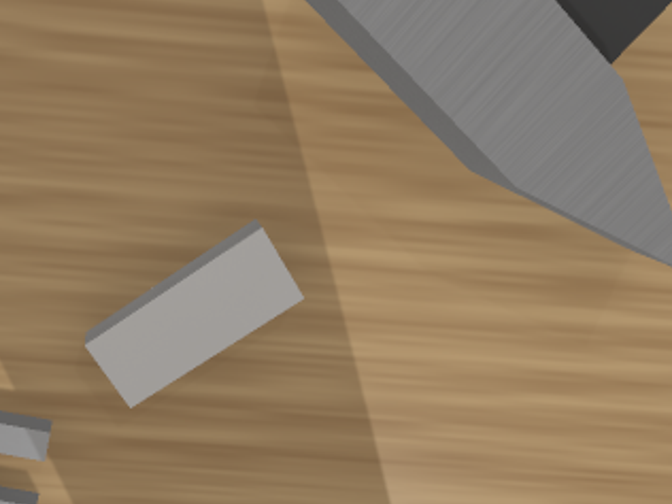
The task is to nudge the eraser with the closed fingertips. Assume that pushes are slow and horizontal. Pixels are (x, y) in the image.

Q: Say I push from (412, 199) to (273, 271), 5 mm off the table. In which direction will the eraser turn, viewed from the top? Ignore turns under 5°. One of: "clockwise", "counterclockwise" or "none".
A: none
